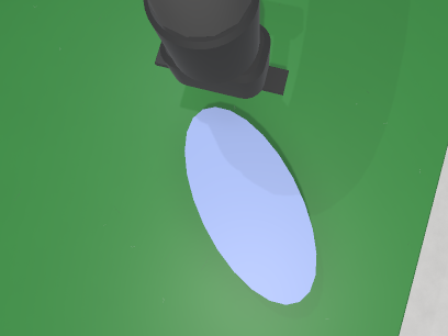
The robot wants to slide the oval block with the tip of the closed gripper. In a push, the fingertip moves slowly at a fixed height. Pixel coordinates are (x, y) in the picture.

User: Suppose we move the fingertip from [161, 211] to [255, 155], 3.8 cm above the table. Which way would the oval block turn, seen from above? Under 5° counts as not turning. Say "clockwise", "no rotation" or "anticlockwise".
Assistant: clockwise
